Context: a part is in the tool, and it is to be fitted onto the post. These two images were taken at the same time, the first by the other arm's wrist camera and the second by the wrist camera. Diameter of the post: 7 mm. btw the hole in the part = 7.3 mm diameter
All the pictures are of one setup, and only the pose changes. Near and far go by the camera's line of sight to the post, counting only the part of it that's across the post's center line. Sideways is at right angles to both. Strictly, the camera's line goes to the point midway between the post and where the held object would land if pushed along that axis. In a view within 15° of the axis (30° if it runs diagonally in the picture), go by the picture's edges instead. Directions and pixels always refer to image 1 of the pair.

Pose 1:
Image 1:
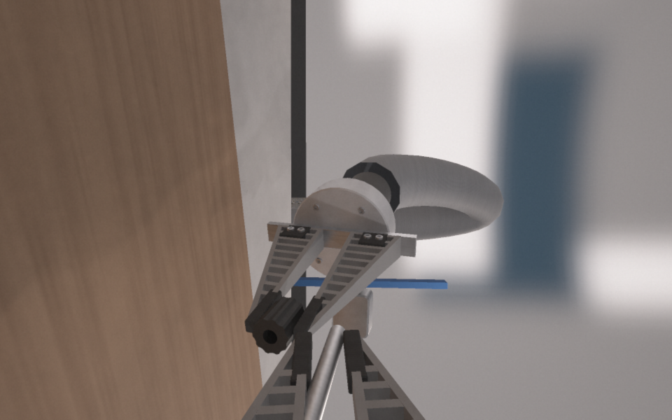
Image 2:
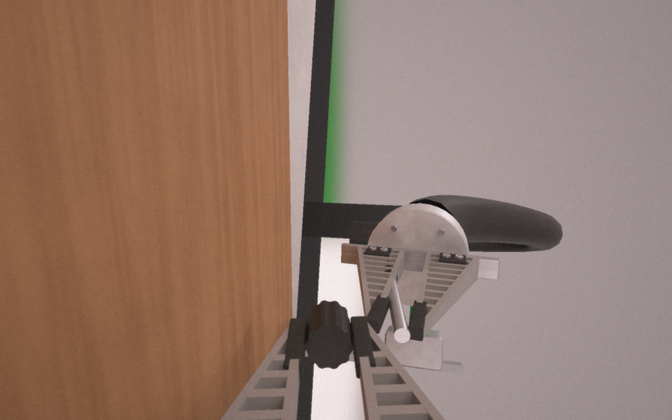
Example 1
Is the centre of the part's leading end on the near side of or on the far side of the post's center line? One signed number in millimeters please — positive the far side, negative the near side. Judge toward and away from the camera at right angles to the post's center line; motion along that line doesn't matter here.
21
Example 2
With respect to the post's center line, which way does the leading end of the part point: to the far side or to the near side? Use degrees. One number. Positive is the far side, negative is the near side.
3
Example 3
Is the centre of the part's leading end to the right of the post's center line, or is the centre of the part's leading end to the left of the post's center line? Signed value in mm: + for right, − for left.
-26
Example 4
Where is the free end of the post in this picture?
[337, 332]
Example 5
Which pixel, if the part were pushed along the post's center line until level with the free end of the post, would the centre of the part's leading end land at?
[267, 340]
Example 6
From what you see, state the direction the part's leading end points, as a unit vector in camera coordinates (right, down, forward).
[-0.29, 0.24, -0.93]
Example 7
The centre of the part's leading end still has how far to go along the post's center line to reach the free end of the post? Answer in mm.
3 mm

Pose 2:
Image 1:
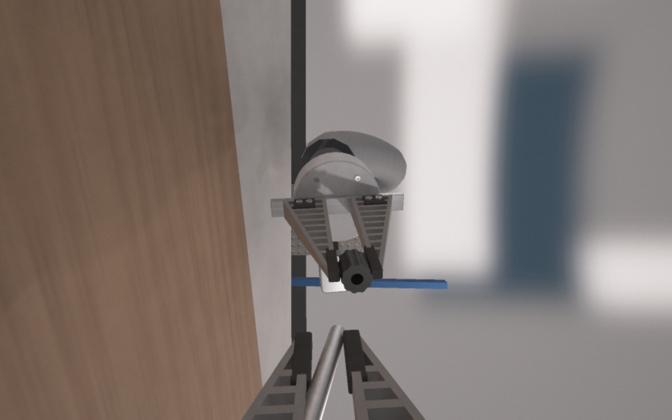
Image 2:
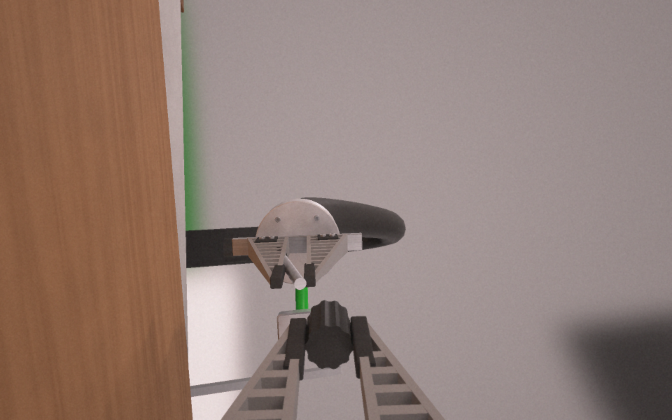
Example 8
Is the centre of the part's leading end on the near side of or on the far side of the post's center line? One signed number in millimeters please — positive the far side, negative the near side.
0
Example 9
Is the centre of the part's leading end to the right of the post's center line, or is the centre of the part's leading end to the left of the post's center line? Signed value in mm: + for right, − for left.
1
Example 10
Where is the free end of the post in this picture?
[337, 332]
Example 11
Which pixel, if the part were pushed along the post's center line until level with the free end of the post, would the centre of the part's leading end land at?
[340, 332]
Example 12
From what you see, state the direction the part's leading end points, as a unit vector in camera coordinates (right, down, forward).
[0.09, 0.30, -0.95]
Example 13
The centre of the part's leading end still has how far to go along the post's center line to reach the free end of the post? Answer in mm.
53 mm

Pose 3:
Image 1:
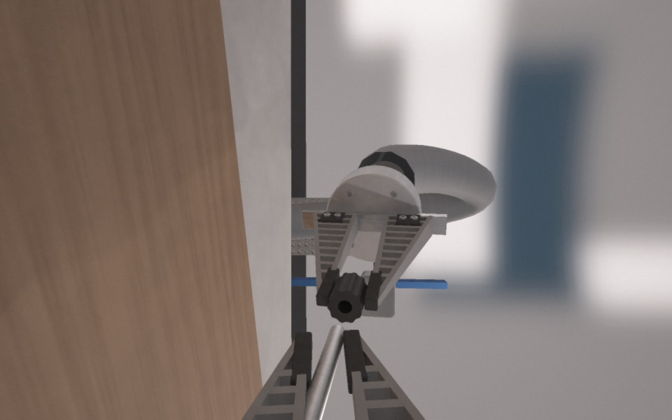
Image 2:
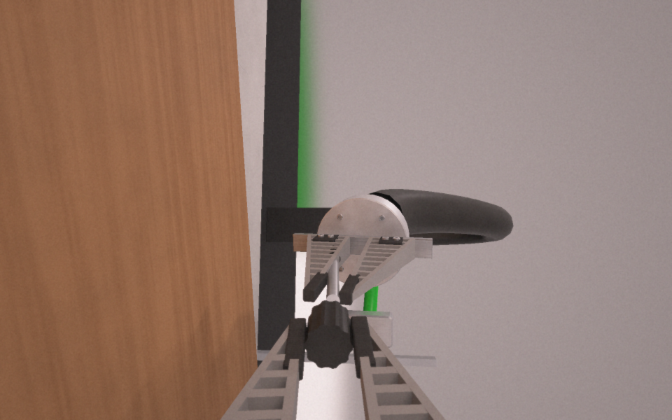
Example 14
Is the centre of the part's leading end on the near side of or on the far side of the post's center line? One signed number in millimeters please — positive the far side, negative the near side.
3
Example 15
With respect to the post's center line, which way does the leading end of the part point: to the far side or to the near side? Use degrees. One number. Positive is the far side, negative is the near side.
0
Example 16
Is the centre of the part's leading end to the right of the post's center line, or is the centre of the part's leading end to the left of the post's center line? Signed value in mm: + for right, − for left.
0
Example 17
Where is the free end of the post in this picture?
[337, 332]
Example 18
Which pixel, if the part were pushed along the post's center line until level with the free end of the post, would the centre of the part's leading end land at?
[334, 337]
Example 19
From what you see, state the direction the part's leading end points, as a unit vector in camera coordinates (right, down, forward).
[-0.19, 0.25, -0.95]
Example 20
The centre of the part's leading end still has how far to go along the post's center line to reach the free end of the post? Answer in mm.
26 mm

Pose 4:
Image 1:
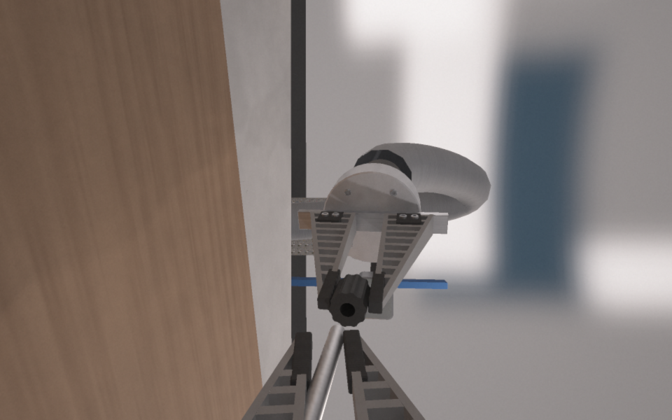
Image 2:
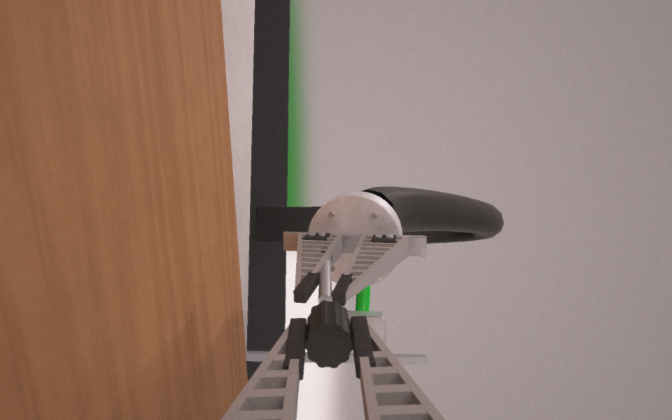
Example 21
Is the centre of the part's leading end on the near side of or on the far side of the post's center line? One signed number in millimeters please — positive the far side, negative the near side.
-1
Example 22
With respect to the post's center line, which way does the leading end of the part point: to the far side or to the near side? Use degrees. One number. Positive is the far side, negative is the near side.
-1
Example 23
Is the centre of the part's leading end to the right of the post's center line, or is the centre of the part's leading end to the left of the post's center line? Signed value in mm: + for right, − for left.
1
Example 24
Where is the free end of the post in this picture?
[337, 332]
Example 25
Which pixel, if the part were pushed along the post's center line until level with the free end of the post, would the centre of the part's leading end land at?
[340, 331]
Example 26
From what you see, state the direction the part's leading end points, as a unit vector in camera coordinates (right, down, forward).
[-0.19, 0.23, -0.95]
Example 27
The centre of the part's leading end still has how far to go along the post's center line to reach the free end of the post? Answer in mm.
18 mm

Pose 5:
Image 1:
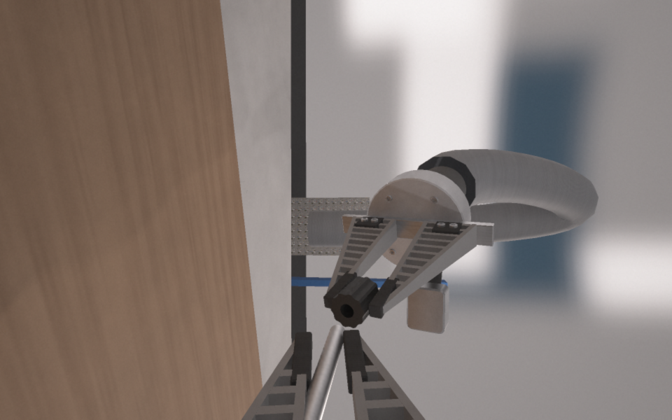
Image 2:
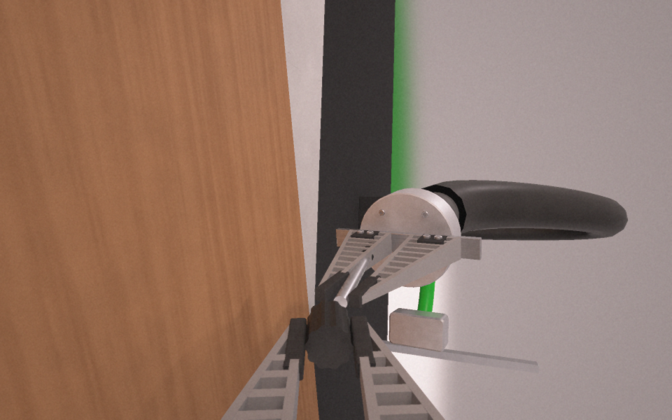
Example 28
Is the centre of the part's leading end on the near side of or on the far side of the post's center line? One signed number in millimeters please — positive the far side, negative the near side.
2
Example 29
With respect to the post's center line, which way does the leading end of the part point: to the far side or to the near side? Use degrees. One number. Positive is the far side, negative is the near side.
5
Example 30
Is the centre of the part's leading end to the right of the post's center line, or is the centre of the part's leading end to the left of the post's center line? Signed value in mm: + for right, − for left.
1
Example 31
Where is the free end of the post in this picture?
[337, 332]
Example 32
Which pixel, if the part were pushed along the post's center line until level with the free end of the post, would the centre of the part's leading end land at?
[338, 337]
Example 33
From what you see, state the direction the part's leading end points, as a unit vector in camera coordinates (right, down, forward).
[-0.47, 0.23, -0.86]
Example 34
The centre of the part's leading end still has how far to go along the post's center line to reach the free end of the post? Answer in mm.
22 mm

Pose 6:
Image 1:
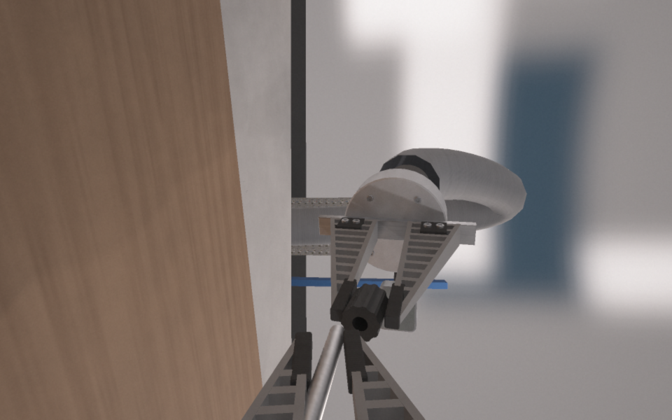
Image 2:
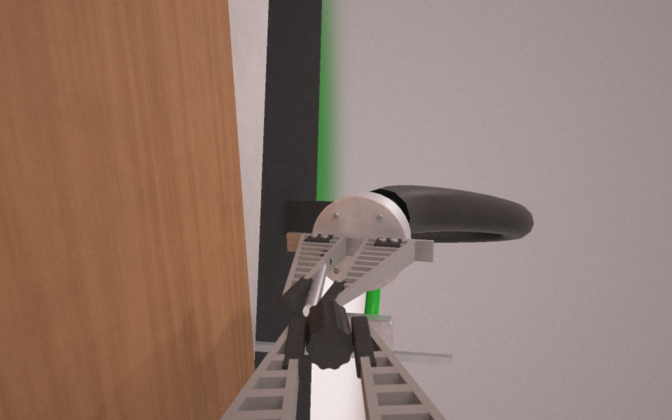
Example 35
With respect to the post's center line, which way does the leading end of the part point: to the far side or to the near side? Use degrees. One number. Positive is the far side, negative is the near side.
4
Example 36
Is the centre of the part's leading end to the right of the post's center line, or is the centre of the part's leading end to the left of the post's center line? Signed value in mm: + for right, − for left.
8
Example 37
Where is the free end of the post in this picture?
[337, 332]
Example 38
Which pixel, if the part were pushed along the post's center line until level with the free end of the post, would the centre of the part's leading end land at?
[357, 335]
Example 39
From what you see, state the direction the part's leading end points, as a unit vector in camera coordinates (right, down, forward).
[-0.32, 0.27, -0.91]
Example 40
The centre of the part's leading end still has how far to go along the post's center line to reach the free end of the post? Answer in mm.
9 mm
